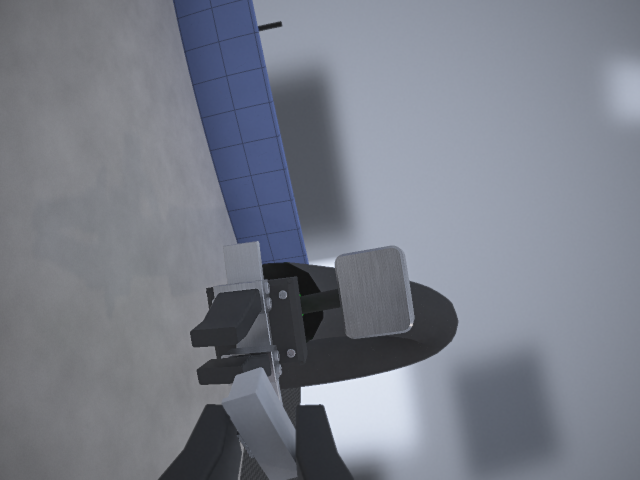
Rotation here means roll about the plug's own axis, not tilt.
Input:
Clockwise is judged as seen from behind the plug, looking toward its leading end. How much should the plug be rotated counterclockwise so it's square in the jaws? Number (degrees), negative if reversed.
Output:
-20
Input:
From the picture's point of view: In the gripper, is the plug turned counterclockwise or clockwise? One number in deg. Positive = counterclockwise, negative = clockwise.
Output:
+20
